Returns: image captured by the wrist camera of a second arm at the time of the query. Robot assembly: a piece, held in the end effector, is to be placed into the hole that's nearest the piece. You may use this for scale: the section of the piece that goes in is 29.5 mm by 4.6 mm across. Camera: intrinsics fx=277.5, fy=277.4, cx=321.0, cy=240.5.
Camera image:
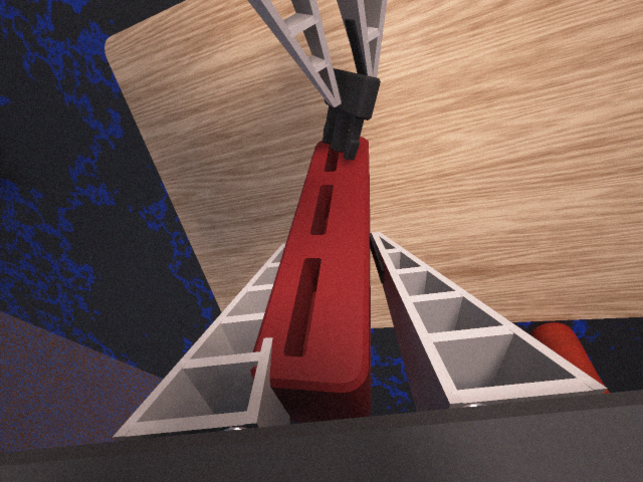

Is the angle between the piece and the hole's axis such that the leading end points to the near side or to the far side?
Near side
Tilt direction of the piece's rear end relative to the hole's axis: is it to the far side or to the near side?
Far side
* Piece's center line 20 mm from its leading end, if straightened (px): (332, 105)
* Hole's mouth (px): (332, 155)
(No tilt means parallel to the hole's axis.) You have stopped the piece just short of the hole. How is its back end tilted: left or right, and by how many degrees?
Right, 18°
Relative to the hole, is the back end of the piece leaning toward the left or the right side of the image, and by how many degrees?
Toward the right side, 18 degrees
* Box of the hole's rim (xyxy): [323, 140, 340, 172]
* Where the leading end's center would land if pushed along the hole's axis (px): (337, 154)
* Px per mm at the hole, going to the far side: 1.0
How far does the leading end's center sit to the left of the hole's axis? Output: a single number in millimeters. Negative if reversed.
-2
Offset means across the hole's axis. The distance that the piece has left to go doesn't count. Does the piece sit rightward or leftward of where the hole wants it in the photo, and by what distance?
Rightward, 2 mm
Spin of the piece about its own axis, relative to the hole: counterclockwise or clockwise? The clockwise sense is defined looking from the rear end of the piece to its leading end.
Counterclockwise
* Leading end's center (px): (337, 150)
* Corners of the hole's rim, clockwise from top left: (330, 141), (340, 140), (335, 171), (323, 172)
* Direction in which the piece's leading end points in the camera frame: [-0.18, 0.83, 0.53]
